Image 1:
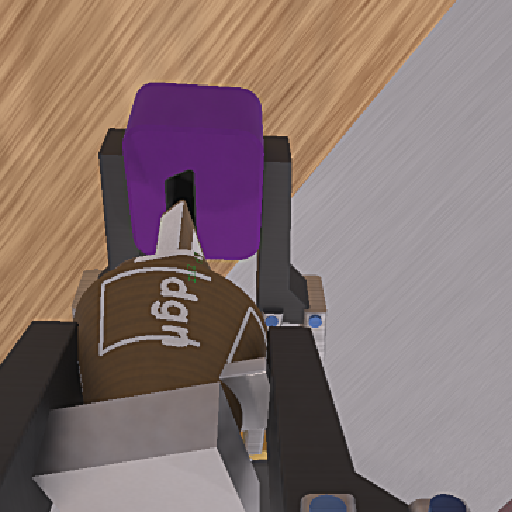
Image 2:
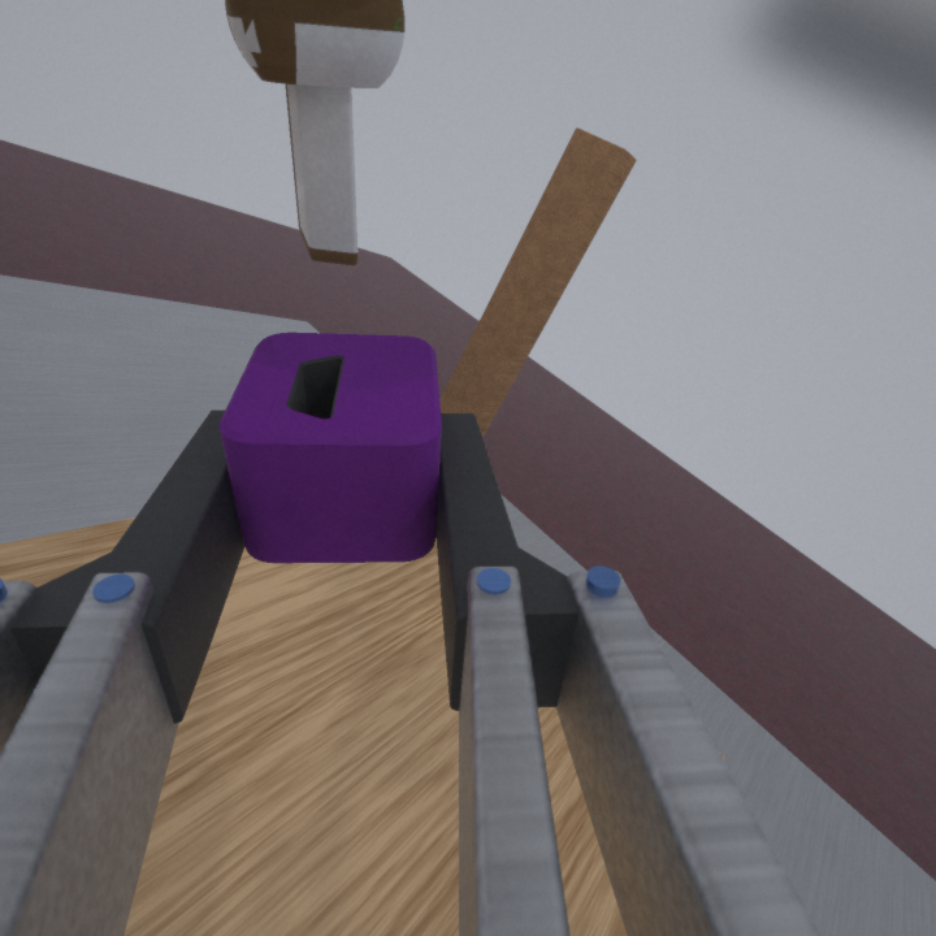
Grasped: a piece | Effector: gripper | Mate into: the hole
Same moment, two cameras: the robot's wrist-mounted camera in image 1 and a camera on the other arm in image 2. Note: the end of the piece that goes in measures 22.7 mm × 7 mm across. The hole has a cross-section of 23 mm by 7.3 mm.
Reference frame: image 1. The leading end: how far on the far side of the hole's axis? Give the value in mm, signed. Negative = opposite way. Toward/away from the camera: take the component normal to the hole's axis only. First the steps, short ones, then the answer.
Image 1: leading end at (184, 238), hole at (180, 208)
Image 2: leading end at (325, 245), hole at (316, 384)
Let g be the gap along the axis, d the offset away from image 1's camera, and s the offset to the right in image 1
s ≈ 1.9 mm
In image 1 it looks 7.2 mm out along the axis: 0.53 g + 0.85 d - 0.01 s = 7.2
In image 2 it looks 23.0 mm out along the axis: 0.88 g - 0.46 d - 0.15 s = 23.0
Solving: g = 23.3 mm, d = -6.0 mm
So: -6.0
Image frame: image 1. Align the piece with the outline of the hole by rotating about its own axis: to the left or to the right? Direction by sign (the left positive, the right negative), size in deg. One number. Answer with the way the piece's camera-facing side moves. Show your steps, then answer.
Across its leading end, its midline runs from (171, 241) to (197, 236)
Matched to the hole, that would run from (171, 238) to (198, 239)
So it's rolled about 15° to the left
So: -15
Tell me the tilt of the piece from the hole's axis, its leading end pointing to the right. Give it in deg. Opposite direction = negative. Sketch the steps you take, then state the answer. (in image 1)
Leading end at (184, 238)
50 mm back along its center line: (169, 385)
If it were straight, that would be at (168, 385)
The difference has a component of 0.9 px to the right
At about 5.24 px/mm, that's 0.9 / 5.24 = 0.2 mm
Its tail end leans asin(0.2 / 50) = 0° that way
So: 0
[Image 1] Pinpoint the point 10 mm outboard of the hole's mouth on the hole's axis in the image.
(178, 228)
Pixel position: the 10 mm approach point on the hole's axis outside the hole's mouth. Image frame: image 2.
(311, 333)
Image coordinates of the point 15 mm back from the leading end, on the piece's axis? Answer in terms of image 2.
(318, 144)
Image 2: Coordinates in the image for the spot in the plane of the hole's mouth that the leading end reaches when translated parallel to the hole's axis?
(334, 370)
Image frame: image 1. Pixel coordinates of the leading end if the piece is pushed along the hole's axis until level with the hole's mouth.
(190, 190)
